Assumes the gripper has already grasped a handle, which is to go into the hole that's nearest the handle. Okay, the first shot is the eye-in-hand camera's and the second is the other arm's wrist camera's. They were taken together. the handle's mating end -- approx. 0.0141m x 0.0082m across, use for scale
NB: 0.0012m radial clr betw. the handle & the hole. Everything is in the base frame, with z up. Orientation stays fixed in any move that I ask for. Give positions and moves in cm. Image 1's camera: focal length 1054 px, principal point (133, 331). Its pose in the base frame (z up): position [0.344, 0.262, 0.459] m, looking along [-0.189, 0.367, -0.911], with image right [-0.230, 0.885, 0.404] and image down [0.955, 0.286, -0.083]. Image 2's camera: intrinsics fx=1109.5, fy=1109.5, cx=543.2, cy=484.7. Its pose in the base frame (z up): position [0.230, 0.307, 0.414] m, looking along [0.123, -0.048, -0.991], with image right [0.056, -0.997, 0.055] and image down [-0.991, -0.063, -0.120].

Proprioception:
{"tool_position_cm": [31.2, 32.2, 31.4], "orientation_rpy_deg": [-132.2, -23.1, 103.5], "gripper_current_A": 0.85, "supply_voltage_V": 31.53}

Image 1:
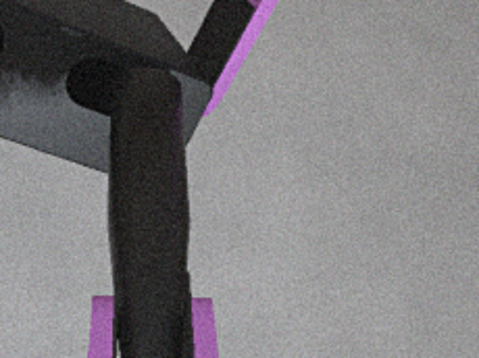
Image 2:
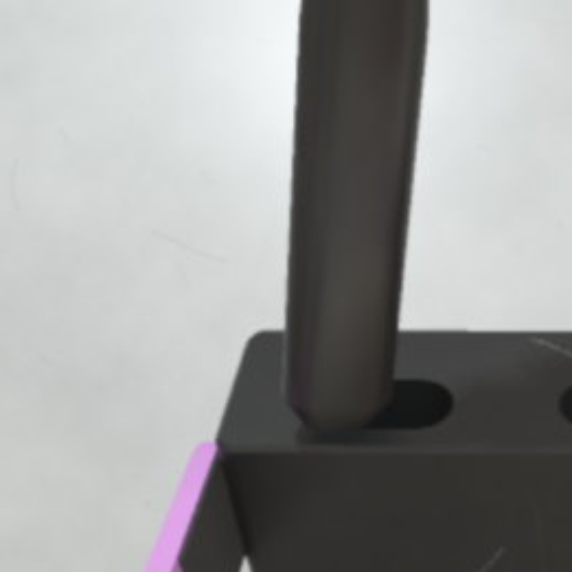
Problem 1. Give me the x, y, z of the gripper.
[31.2, 32.2, 31.4]
